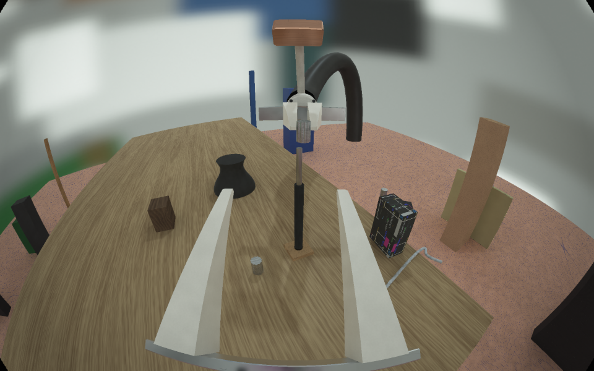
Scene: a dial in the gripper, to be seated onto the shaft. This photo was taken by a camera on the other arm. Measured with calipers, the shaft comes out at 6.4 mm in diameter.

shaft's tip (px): (299, 148)
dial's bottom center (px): (303, 141)
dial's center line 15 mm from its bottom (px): (303, 127)
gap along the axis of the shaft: 8 mm
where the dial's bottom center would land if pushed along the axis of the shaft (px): (303, 148)
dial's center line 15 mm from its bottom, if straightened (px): (303, 127)

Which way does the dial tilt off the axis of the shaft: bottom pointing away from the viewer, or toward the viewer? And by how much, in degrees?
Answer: 0 degrees

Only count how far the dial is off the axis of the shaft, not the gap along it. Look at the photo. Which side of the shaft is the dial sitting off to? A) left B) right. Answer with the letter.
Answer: B

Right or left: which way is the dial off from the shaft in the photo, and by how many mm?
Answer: Right, 4 mm

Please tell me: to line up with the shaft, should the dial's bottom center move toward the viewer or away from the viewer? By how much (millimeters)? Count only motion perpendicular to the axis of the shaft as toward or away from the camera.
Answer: Hard to tell from this view: probably between 4 mm toward and 11 mm away. A closer look or another angle would help.
